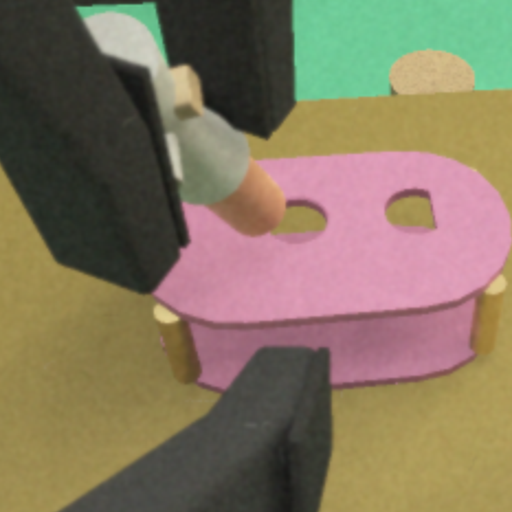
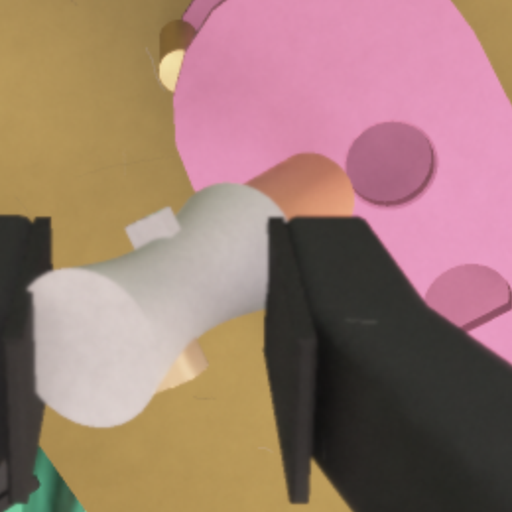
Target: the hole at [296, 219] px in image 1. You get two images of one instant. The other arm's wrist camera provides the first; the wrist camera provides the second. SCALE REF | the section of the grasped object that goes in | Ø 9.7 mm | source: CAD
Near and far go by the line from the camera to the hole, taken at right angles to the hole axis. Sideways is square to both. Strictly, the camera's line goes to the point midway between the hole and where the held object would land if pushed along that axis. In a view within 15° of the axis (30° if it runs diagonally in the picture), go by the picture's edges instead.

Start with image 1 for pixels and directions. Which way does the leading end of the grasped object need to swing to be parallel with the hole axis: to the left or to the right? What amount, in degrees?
Left, 17°
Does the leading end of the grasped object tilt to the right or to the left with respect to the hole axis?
Right
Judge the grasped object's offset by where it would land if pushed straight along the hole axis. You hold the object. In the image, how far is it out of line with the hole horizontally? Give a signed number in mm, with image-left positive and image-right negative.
+6.2 mm
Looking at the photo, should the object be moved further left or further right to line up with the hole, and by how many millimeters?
Further right, 6.2 mm
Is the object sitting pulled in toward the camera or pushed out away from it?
Pulled in toward the camera, 8.6 mm.
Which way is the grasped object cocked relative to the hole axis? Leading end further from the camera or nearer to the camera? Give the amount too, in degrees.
Further, 23°
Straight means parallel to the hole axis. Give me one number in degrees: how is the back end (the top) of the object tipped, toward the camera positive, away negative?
+23°
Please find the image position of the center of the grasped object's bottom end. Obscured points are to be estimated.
(257, 207)
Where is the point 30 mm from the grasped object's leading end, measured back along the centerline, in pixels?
(173, 131)
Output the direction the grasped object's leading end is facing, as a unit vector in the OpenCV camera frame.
[0.16, 0.18, 0.97]
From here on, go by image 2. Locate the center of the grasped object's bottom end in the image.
(313, 195)
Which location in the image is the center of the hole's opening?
(390, 165)
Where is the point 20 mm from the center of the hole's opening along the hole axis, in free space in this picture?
(423, 224)
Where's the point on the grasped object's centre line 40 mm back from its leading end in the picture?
(132, 316)
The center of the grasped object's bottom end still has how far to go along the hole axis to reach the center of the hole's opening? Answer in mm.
12.7 mm
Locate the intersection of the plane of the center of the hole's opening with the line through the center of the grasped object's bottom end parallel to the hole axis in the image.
(300, 160)
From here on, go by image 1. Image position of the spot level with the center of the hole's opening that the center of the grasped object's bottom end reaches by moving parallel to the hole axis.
(264, 260)
